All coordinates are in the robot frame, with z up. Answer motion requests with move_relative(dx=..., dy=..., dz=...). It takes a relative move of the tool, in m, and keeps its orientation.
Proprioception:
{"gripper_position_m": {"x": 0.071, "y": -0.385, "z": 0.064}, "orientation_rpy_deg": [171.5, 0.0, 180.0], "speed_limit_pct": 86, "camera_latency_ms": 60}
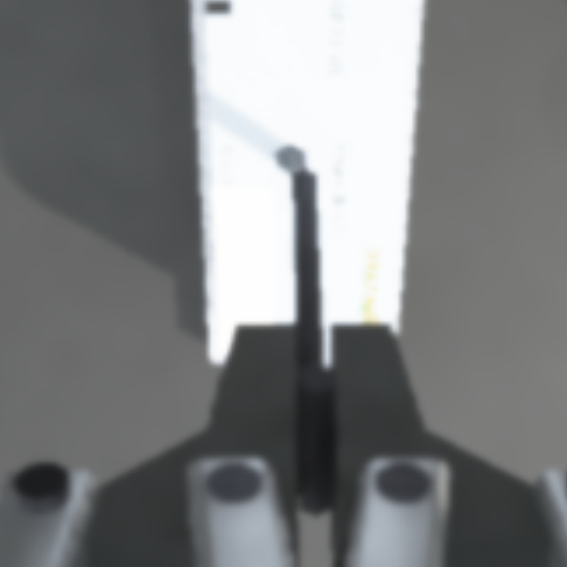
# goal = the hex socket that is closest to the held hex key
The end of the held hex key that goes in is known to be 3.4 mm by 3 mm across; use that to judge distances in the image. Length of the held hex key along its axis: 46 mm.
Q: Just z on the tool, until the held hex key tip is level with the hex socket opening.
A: move_relative(dx=0.000, dy=0.000, dz=-0.002)
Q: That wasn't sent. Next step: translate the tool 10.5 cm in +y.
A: move_relative(dx=0.000, dy=0.105, dz=0.000)
